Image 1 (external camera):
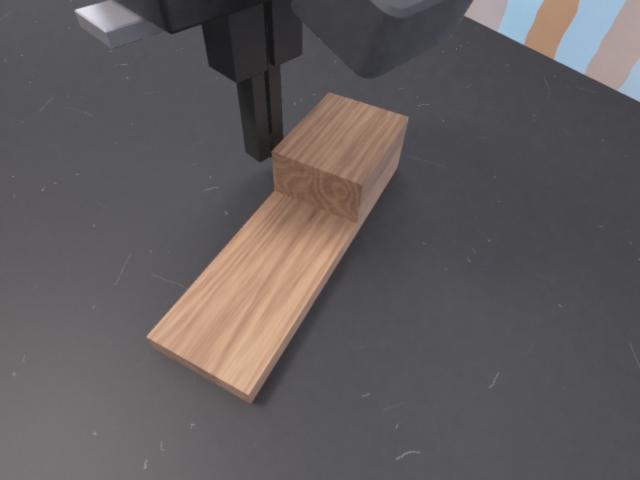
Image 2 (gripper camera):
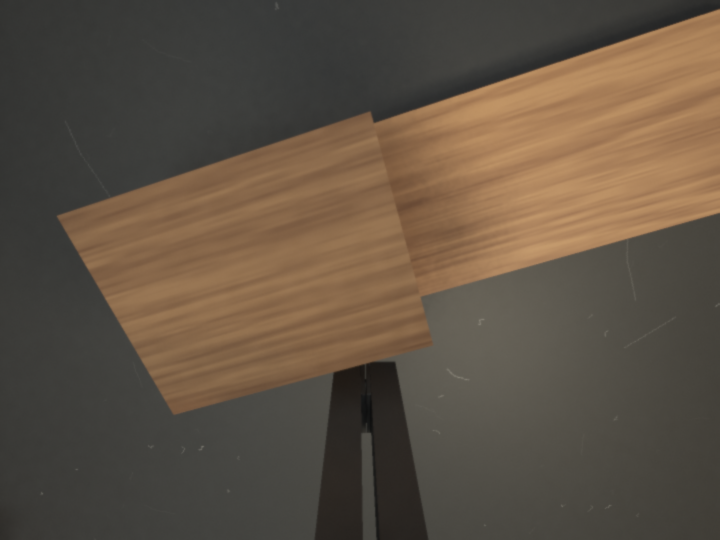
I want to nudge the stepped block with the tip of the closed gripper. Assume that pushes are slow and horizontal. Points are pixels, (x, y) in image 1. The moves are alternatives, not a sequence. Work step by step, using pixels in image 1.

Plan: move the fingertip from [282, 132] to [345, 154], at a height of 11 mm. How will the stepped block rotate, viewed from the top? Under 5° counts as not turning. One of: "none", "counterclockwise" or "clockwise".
Center of mass: [321, 191]
Looking along the push, its line passes 36 mm left of the center of mass.
Pushing on the left turns it clockwise.
Answer: clockwise

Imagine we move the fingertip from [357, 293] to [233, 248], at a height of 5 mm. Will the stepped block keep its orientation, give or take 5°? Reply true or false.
Center of mass: [321, 191]
Looking along the push, its line passes 45 mm left of the center of mass.
Pushing on the left turns it clockwise.
Answer: false

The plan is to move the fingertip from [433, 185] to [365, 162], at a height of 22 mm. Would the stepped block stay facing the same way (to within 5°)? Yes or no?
Center of mass: [321, 191]
Looking along the push, its line passes 23 mm right of the center of mass.
Pushing on the right turns it counterclockwise.
Answer: No

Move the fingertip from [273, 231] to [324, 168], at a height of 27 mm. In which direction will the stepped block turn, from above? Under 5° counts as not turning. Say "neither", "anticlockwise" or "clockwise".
Center of mass: [321, 191]
The line of the push goes through the center of mass.
That leaves almost no lever to turn it.
Answer: neither

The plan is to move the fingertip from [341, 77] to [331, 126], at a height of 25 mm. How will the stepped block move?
Center of mass: [321, 191]
Looking along the push, its line passes 1 mm right of the center of mass.
That leaves almost no lever to turn it.
Answer: It slides along with almost no turn.
